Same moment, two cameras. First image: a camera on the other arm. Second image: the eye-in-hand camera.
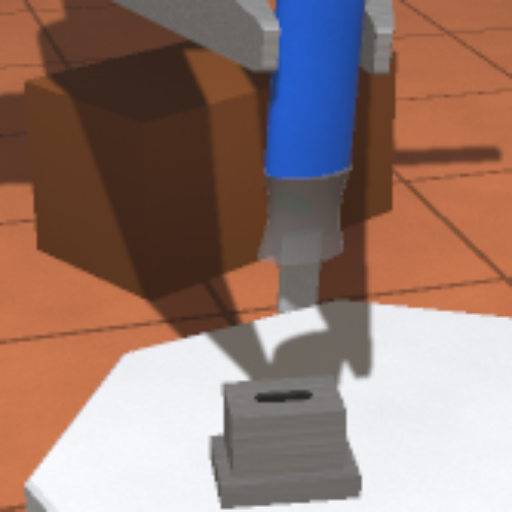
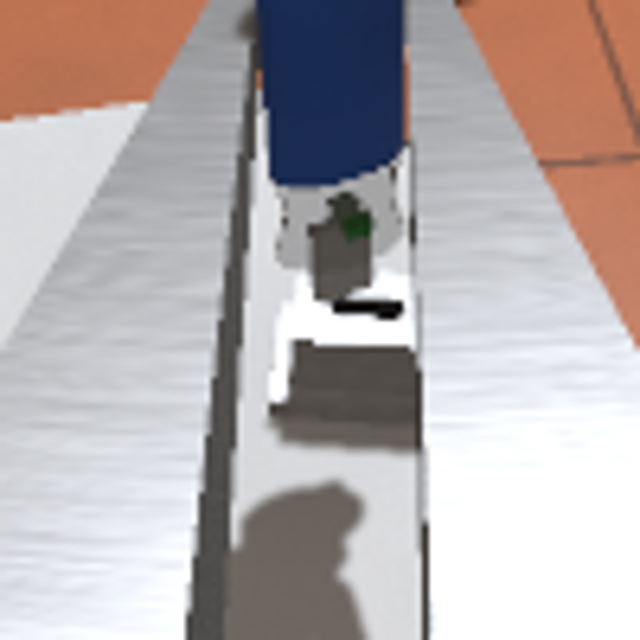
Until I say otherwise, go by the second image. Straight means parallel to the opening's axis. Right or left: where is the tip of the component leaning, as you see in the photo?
right

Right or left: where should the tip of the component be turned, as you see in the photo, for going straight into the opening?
left

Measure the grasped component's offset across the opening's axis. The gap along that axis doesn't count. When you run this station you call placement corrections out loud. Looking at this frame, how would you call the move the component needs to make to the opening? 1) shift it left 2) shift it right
2

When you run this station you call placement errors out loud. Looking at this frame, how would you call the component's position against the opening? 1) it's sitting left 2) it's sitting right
1

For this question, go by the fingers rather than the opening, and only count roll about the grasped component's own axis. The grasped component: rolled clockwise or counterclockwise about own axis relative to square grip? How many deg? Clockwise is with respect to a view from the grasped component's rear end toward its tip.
Unclear from this view: probably between 20.0° counterclockwise and 52.0° counterclockwise. I'd look again from closer, or from another side.

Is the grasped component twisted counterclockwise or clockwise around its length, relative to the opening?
counterclockwise

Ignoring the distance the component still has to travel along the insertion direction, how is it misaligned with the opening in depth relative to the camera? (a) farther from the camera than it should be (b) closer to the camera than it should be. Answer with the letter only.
b

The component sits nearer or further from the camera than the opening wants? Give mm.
Nearer, 7 mm.

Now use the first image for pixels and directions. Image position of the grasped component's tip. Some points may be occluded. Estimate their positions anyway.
(296, 308)

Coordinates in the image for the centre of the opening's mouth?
(283, 396)

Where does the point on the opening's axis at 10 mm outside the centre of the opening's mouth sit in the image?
(283, 335)

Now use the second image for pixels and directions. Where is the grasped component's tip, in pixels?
(343, 292)

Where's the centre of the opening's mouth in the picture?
(367, 307)

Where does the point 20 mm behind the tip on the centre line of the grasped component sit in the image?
(338, 168)

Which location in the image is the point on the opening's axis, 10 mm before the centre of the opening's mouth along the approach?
(372, 254)

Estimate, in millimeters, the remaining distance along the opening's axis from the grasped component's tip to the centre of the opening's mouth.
11 mm

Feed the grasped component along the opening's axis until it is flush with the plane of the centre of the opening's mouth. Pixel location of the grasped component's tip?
(338, 350)

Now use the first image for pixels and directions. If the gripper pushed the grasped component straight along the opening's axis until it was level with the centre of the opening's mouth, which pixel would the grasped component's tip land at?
(296, 374)

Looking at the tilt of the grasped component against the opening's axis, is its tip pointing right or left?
left

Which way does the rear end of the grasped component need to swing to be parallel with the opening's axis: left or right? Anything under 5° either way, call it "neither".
neither
